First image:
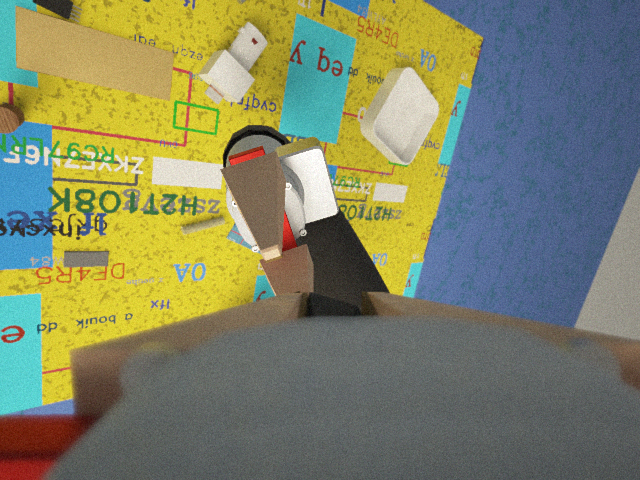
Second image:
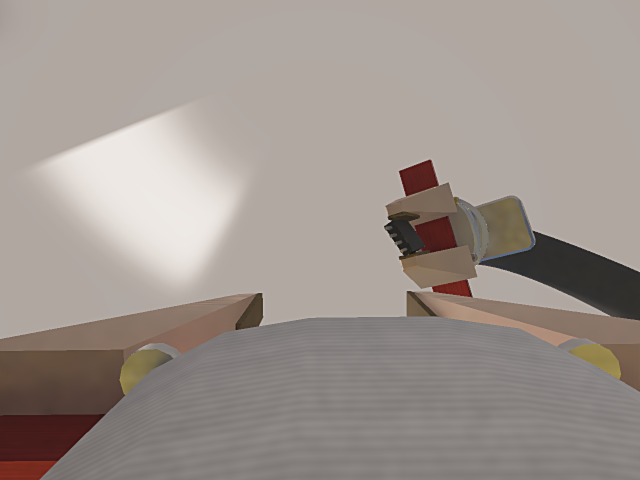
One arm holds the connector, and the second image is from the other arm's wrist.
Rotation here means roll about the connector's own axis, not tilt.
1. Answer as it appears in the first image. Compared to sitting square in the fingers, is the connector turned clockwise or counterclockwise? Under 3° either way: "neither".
clockwise

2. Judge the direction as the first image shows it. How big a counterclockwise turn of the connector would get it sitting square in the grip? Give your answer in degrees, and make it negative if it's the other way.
18

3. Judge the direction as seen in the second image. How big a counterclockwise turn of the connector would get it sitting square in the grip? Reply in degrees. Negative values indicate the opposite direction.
-18
